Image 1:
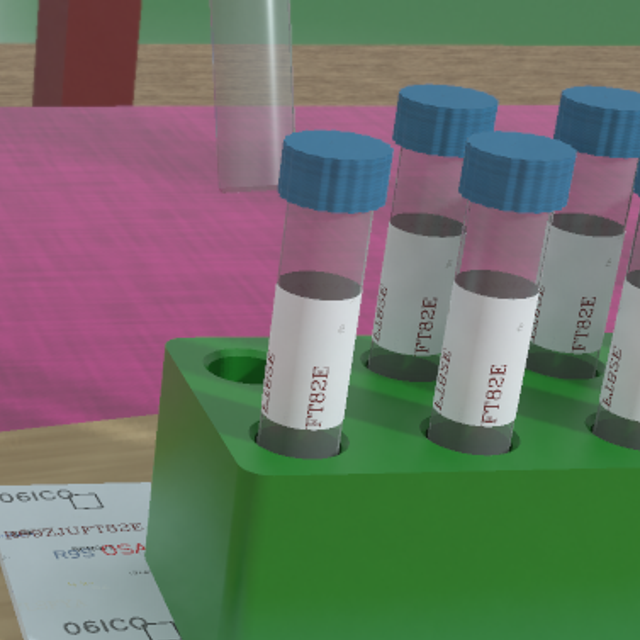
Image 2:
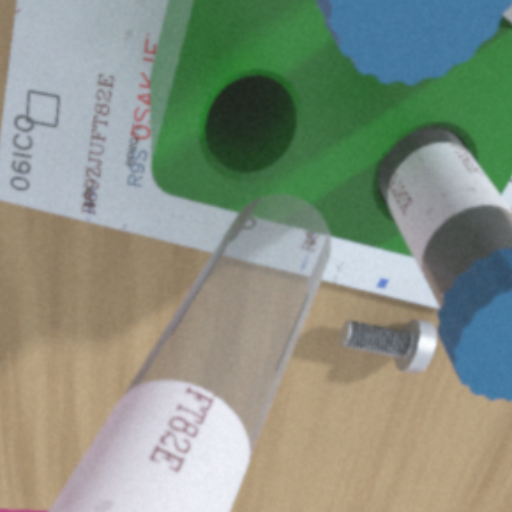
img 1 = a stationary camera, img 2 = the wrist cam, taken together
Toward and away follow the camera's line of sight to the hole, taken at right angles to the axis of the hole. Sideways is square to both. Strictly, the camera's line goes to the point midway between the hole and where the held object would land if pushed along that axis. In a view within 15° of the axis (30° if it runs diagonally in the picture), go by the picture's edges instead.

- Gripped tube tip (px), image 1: [257, 191]
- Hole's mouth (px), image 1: [248, 366]
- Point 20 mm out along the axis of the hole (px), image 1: [259, 278]
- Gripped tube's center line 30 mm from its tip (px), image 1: [251, 41]
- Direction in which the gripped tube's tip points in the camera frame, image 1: [0.06, 0.99, 0.11]
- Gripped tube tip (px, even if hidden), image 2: [279, 244]
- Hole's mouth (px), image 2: [251, 128]
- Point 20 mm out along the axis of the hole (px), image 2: [262, 171]
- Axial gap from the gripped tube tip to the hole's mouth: 40 mm
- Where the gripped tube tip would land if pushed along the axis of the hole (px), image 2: [254, 147]
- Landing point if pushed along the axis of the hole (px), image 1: [236, 369]
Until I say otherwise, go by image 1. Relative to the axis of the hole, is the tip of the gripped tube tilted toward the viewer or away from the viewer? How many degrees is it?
Toward, 17 degrees
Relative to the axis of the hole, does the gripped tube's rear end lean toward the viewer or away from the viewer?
Away
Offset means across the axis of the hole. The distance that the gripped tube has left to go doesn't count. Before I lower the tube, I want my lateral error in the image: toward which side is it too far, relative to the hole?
The left.
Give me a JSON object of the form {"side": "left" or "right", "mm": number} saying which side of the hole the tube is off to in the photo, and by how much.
{"side": "left", "mm": 2}
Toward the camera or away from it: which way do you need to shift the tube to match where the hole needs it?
Away
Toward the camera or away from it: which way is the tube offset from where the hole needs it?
Toward
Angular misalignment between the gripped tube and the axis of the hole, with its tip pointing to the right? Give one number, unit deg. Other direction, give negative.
9
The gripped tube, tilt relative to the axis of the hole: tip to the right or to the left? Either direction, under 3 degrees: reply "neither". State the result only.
Right
